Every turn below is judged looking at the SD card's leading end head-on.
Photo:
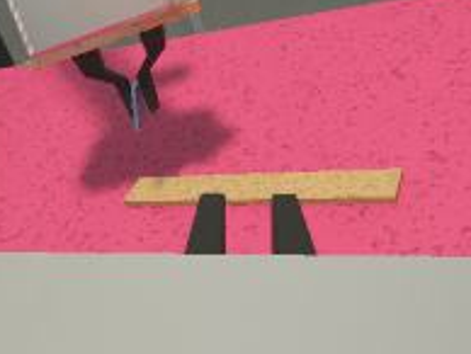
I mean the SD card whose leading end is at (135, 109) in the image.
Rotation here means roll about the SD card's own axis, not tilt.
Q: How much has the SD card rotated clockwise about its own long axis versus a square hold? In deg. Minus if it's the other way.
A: 16

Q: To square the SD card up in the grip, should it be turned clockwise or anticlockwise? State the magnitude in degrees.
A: anticlockwise, 16 deg
